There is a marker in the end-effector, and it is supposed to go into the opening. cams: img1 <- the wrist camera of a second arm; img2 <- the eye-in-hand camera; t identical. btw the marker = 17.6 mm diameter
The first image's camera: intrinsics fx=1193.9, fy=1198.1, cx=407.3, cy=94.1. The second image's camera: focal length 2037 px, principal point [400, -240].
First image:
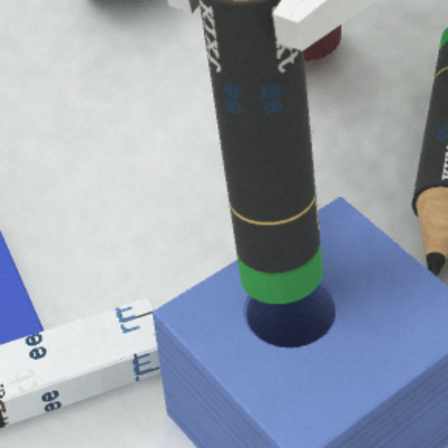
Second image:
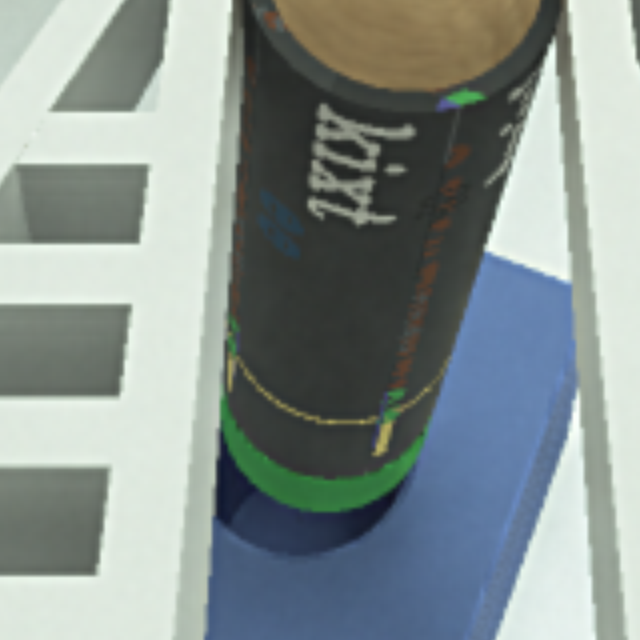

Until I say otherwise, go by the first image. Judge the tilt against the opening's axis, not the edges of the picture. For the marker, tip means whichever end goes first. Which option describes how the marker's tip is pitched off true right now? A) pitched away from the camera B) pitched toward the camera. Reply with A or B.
B
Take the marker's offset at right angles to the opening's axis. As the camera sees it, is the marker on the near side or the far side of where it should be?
the far side
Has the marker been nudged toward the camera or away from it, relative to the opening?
Away from it
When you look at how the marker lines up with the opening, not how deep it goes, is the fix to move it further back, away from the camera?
No
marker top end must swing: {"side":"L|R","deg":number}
{"side":"R","deg":3}
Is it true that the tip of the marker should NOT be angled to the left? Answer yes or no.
no
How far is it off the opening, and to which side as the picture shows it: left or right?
1.7 mm to the left
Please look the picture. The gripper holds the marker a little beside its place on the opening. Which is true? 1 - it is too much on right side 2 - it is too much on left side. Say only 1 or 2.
2
